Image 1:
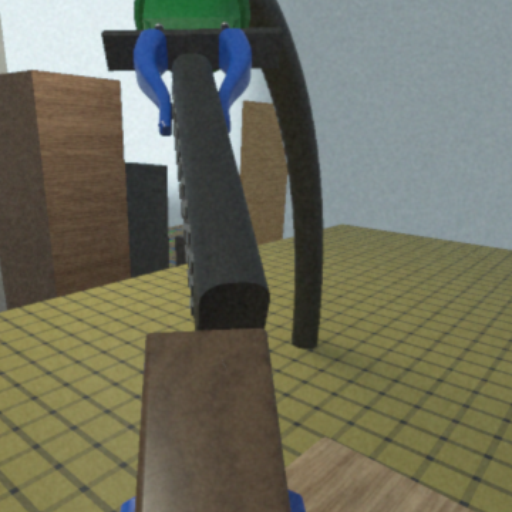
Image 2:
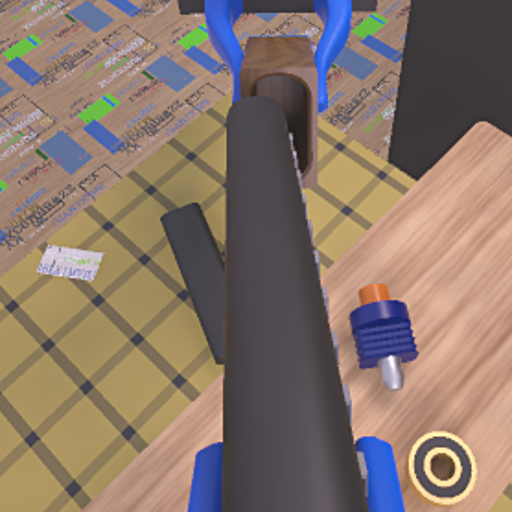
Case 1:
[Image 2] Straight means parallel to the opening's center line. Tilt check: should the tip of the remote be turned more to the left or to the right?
right

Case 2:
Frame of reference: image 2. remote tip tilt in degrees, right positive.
-4

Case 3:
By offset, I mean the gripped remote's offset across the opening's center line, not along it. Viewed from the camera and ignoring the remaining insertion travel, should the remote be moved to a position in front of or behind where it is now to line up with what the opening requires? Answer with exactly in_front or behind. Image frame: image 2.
in_front

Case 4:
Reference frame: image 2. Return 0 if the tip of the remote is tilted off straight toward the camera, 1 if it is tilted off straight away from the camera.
0

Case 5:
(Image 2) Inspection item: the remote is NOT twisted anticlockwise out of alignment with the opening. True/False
False

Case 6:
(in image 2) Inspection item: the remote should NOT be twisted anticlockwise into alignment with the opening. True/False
True

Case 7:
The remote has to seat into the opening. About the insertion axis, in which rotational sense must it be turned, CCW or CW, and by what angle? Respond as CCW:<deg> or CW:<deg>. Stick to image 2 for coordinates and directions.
CW:3

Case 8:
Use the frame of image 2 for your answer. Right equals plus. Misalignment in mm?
-6.7 mm

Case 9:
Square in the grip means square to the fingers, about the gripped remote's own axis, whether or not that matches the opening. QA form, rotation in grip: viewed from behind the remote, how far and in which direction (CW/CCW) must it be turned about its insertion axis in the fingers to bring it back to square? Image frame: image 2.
3° CW

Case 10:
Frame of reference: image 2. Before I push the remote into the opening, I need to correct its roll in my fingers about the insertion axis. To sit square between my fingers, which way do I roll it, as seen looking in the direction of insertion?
Clockwise

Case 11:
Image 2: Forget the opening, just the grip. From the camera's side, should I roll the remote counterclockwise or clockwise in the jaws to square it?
clockwise
